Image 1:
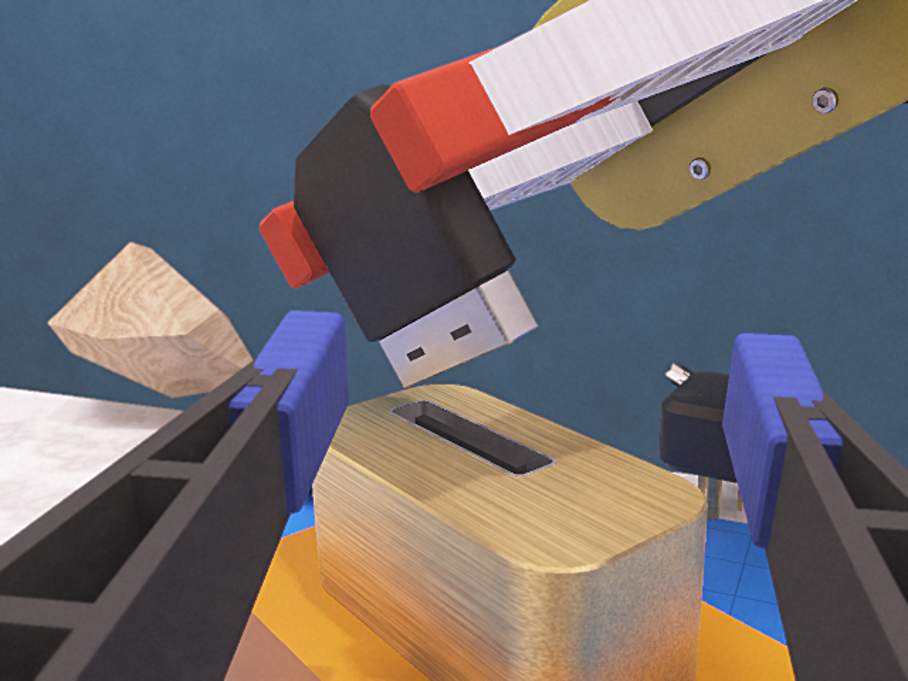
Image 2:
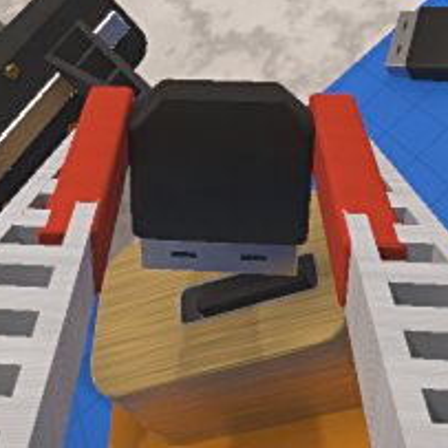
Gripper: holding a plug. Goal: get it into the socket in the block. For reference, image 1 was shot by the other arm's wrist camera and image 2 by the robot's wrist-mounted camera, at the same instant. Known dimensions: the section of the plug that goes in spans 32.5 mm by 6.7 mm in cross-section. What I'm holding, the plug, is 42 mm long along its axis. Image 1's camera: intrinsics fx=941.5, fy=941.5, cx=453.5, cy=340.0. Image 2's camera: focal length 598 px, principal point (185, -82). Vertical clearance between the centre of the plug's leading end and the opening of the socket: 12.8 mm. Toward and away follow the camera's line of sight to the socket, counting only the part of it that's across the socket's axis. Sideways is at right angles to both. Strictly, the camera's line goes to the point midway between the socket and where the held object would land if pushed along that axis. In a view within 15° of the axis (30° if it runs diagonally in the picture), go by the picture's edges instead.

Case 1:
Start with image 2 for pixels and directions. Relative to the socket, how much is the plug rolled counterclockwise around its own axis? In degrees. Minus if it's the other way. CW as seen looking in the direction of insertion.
+1

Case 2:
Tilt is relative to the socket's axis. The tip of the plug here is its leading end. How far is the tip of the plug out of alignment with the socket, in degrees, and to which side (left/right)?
30 degrees, left

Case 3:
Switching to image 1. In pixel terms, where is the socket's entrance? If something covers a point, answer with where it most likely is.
(467, 434)

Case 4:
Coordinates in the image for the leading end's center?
(466, 359)

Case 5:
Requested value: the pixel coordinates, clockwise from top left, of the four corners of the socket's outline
(389, 410), (424, 400), (556, 461), (518, 476)

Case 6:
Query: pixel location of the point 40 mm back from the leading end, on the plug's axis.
(343, 133)

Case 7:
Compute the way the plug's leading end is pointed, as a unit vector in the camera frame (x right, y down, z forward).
[0.48, 0.88, 0.04]

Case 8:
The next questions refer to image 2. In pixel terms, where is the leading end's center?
(218, 259)

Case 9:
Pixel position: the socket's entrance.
(246, 288)

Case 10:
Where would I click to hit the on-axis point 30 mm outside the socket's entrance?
(179, 214)

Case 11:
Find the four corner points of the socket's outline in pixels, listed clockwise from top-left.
(181, 290), (313, 251), (318, 286), (180, 325)

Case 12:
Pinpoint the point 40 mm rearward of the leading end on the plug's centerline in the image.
(220, 97)

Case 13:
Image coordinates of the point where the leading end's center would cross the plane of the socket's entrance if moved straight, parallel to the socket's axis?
(245, 289)

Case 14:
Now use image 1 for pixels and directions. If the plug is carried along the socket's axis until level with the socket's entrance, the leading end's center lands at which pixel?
(468, 434)

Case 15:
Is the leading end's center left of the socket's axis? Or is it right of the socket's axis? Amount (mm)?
right, 0.2 mm

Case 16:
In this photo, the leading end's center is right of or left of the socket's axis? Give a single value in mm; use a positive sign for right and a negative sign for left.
+0.2
